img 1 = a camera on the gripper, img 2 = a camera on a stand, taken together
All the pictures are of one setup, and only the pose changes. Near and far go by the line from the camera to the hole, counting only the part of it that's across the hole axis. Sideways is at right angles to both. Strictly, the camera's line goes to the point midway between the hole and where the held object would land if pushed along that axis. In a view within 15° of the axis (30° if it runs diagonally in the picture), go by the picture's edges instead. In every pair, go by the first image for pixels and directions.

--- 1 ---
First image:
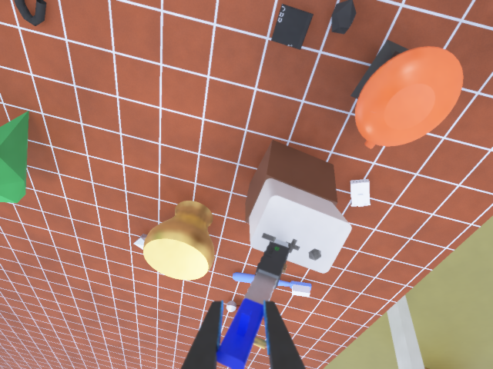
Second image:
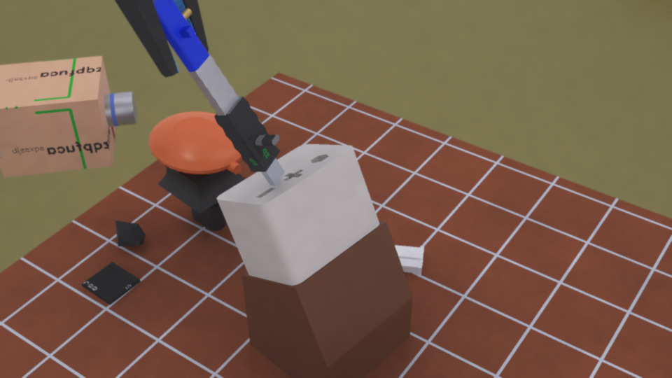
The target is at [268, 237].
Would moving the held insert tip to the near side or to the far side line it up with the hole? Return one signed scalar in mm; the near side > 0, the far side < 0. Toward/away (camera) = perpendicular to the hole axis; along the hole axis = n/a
4.4

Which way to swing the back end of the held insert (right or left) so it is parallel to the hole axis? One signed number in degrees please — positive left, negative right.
-17

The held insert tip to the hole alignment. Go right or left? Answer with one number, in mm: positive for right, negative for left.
-7.1

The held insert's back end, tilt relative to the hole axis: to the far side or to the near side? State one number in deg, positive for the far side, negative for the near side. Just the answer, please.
-5

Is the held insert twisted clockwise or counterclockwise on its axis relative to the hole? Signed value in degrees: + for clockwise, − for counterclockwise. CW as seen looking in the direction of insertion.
-10

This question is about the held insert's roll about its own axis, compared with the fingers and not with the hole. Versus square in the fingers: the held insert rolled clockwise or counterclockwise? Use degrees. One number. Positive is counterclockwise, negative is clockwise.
-12

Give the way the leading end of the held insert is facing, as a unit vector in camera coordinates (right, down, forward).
[0.31, -0.25, 0.92]

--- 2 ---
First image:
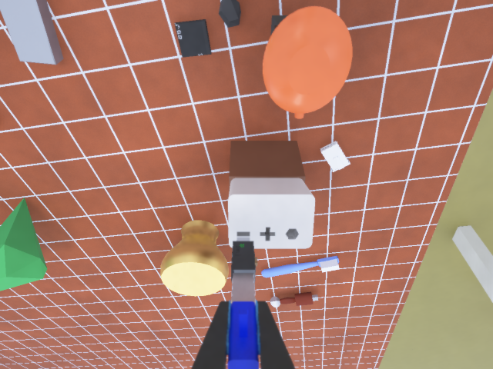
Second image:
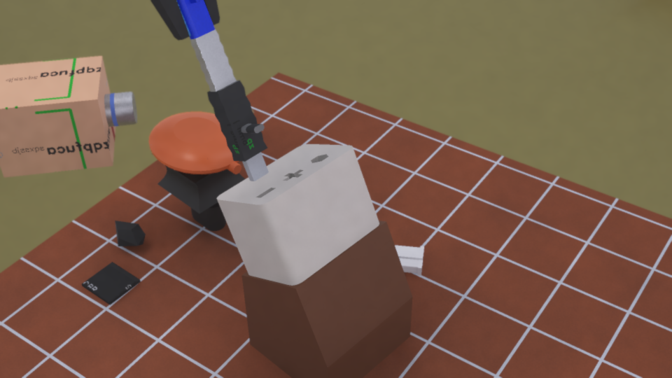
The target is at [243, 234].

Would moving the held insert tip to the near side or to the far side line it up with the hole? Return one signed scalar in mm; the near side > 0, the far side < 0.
0.0

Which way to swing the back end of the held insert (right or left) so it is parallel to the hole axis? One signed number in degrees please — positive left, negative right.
0

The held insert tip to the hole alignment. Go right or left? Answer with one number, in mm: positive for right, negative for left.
0.0

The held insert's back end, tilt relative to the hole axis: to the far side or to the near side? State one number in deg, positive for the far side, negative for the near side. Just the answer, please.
0

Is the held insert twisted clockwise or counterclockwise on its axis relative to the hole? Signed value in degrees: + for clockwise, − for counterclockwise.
0

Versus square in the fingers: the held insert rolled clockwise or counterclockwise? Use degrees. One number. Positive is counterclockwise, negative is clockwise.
0

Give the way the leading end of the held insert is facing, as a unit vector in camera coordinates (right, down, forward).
[0.00, -0.28, 0.96]

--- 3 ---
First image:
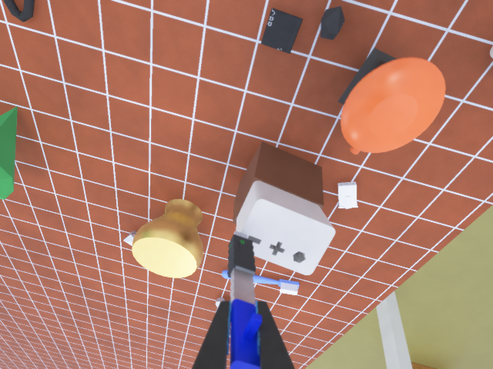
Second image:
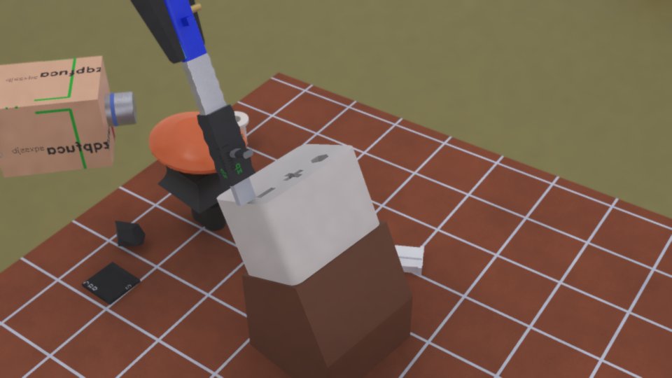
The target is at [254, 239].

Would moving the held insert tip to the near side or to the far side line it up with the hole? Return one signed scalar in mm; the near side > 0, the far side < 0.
-4.8

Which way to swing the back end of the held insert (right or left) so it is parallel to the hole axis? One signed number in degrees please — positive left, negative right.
1

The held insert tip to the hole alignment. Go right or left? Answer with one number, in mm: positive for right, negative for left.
8.7

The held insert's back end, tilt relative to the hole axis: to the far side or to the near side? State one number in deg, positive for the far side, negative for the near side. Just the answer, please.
2

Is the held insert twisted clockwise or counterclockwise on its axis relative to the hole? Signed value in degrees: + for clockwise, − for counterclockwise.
-1

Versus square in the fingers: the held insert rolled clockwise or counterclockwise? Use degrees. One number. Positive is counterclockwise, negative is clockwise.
-23

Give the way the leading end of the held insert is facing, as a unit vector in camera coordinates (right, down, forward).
[-0.03, -0.33, 0.94]

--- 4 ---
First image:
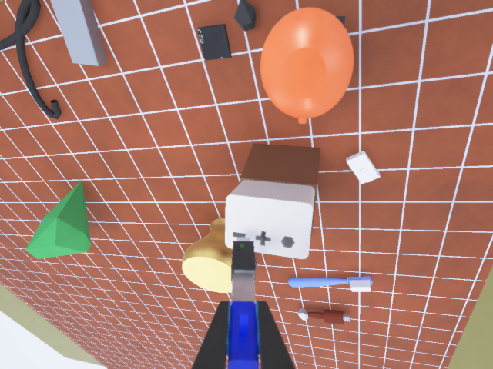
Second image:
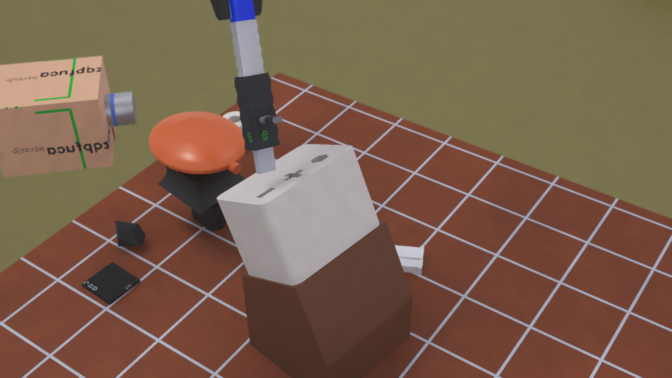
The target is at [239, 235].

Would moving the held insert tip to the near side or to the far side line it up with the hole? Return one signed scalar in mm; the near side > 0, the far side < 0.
-3.2

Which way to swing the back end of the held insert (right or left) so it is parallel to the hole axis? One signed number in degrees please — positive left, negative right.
13

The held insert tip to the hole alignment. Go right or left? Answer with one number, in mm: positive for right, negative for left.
-3.7

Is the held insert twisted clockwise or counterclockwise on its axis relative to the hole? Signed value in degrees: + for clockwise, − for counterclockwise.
0

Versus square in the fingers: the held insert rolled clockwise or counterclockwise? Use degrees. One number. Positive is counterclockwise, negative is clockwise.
-2

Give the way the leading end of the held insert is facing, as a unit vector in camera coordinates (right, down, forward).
[0.00, -0.28, 0.96]

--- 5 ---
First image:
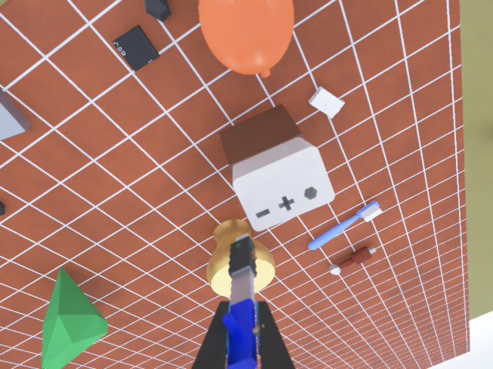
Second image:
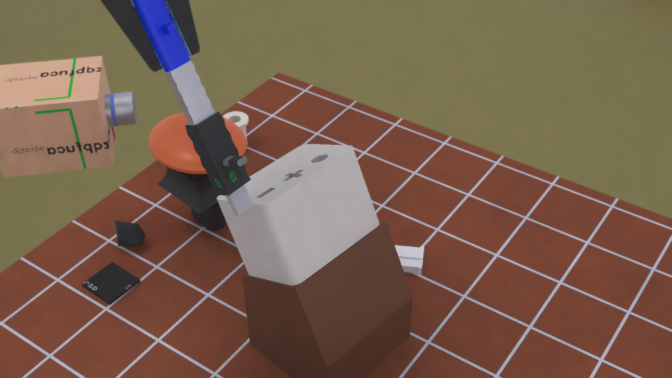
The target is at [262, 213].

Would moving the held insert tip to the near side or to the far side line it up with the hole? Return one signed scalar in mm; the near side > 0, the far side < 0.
12.9

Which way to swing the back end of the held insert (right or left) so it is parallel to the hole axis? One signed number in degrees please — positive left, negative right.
-2

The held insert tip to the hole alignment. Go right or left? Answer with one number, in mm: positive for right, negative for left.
14.9

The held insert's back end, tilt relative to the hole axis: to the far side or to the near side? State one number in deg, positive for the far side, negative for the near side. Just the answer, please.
1

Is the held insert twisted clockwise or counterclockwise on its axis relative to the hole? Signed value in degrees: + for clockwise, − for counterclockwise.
-3

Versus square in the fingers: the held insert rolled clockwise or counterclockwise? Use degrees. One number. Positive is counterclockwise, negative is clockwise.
27

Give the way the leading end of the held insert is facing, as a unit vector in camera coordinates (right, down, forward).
[0.00, -0.30, 0.95]

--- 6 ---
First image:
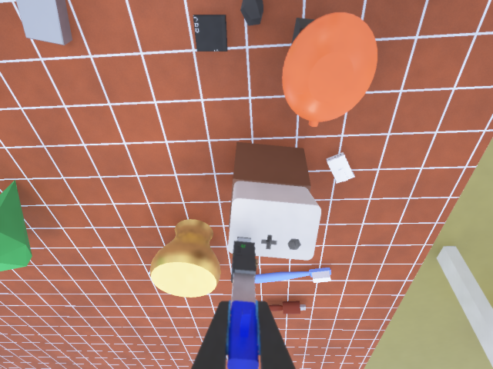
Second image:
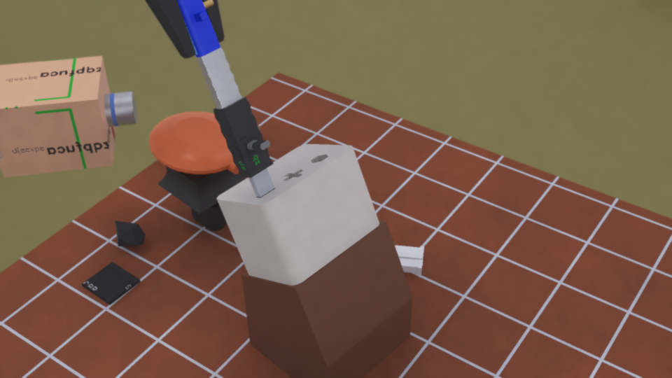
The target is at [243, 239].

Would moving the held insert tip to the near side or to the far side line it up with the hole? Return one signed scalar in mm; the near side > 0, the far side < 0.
0.1

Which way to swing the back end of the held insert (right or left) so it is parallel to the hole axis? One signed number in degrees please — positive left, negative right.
0

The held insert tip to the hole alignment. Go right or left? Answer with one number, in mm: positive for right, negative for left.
0.1

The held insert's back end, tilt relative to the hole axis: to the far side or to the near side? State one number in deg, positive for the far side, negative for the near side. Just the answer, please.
0

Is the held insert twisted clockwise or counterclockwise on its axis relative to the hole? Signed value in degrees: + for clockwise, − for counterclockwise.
0

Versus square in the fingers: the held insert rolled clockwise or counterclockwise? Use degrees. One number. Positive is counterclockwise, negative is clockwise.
-6

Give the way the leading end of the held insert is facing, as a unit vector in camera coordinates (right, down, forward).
[0.00, -0.27, 0.96]
